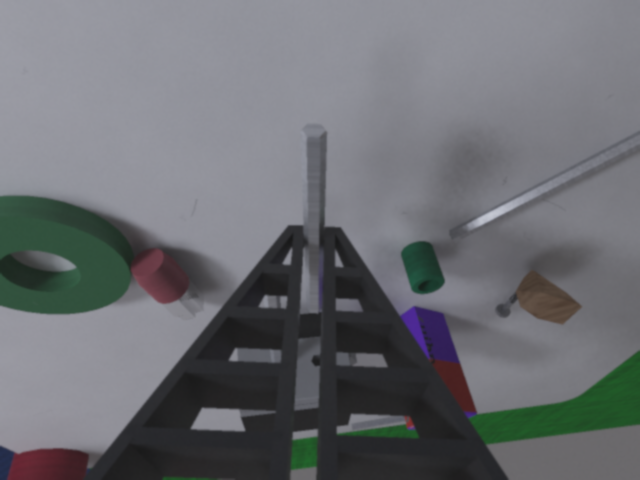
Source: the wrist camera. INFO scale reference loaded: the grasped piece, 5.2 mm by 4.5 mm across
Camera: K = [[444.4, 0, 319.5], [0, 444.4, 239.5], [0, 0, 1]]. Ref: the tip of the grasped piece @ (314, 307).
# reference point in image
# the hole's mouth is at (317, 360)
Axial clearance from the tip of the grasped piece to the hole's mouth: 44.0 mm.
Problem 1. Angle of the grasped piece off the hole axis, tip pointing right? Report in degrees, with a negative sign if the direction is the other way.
1

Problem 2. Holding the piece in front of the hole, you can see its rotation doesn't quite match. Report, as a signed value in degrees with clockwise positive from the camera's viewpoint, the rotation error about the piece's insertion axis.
+9 degrees

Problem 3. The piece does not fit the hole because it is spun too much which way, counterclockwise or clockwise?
clockwise

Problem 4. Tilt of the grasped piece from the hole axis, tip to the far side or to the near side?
far side

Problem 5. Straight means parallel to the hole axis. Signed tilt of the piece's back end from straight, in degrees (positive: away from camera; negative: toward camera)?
-3°
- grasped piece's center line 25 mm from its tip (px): (314, 265)
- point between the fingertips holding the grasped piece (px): (314, 230)
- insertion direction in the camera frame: [-0.03, 0.63, 0.78]
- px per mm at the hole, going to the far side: 2.4
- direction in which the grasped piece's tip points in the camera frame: [-0.01, 0.59, 0.81]
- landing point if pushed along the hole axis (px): (311, 363)
